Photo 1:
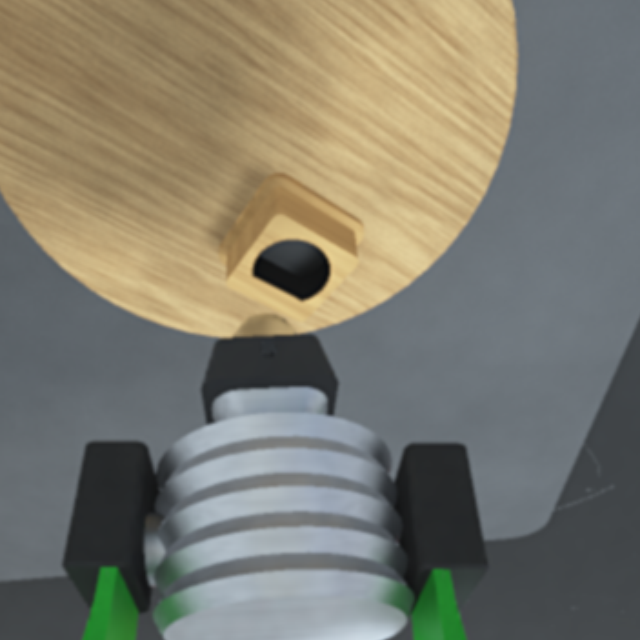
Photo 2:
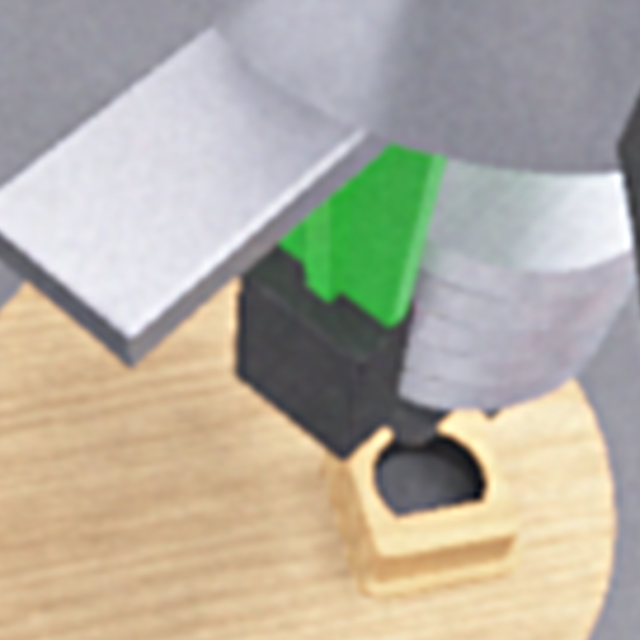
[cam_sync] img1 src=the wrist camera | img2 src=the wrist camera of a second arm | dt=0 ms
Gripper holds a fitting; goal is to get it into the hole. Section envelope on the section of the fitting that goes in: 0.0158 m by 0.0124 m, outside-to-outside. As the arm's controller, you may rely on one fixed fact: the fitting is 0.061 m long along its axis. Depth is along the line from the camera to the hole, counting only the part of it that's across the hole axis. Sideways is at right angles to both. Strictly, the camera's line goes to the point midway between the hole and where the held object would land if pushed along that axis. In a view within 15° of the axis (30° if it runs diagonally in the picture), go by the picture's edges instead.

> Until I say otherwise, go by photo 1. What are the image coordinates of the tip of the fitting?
(264, 331)

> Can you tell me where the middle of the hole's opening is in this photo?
(291, 272)

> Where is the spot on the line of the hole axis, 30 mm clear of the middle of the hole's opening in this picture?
(295, 374)

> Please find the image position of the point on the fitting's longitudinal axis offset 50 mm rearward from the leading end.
(280, 565)

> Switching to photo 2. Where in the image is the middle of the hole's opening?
(429, 478)

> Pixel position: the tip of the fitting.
(396, 399)

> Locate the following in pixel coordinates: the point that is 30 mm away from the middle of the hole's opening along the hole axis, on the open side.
(463, 376)

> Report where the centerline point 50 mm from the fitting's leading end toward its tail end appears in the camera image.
(487, 193)

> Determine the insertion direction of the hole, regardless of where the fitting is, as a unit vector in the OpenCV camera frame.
[-0.02, 0.62, 0.79]

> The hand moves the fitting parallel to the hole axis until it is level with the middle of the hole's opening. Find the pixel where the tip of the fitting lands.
(373, 479)

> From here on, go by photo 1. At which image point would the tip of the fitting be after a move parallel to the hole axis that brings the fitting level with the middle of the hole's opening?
(263, 251)

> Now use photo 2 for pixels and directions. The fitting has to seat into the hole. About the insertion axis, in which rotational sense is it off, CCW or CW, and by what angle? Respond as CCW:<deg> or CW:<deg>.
CCW:33

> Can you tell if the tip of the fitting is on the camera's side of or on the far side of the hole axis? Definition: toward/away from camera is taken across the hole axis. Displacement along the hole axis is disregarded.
Camera's side

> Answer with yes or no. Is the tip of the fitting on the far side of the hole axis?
No

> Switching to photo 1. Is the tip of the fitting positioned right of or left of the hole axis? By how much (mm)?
Left, 6.1 mm

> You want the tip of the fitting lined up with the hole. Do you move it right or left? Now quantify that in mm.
Right, 6.1 mm
